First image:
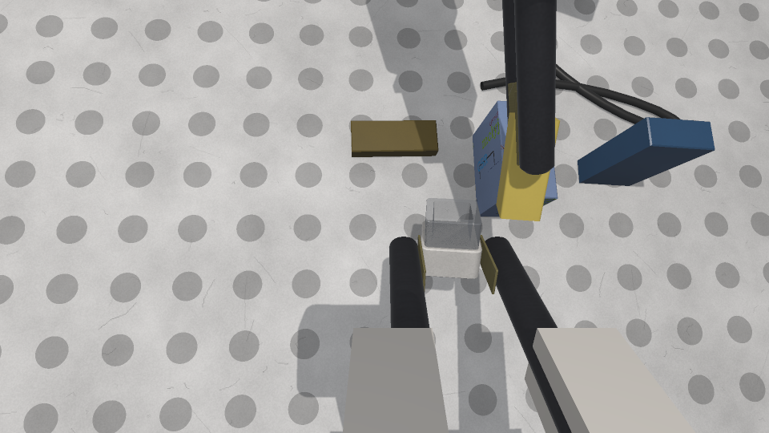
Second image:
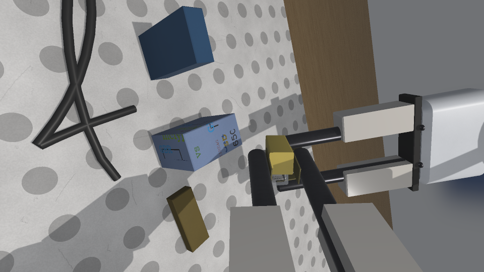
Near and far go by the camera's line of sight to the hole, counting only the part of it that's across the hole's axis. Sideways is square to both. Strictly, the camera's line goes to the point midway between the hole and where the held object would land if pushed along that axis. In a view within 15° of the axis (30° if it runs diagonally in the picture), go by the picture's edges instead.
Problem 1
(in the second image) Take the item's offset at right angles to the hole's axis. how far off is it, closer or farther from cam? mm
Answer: closer, 24.7 mm
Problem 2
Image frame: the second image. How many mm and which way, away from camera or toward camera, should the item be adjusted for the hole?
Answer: 24.7 mm away from the camera.
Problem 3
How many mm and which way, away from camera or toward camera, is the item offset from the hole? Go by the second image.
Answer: 24.7 mm toward the camera.
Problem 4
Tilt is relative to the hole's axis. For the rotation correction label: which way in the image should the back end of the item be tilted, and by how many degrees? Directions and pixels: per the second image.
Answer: Right, 3.5°
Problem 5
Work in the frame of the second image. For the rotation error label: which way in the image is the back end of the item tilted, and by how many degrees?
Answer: Left, 3.5°
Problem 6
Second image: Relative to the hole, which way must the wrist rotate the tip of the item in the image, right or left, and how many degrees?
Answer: Left, 3.5 degrees
